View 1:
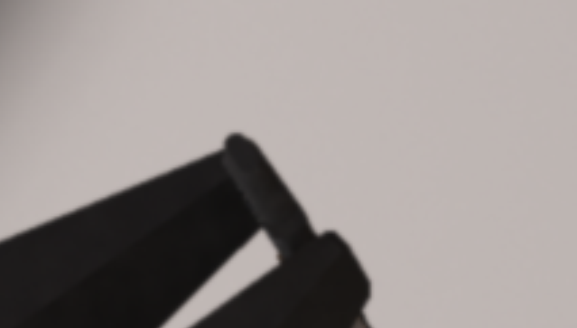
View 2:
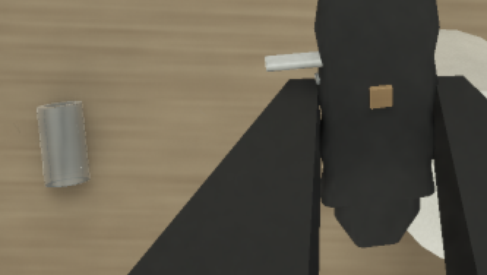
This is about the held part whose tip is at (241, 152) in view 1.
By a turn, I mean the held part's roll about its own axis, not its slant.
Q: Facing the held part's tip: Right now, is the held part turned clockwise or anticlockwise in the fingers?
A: Clockwise
